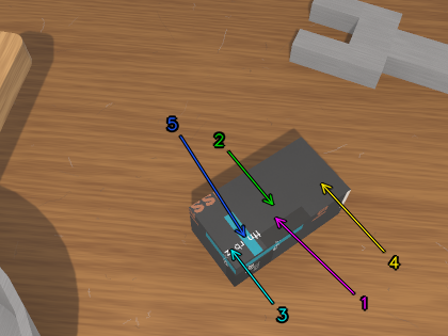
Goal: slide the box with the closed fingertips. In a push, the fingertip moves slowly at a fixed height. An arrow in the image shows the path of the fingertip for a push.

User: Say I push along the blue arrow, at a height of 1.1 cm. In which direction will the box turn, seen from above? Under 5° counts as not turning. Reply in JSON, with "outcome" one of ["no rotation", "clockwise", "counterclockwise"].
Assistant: {"outcome": "counterclockwise"}
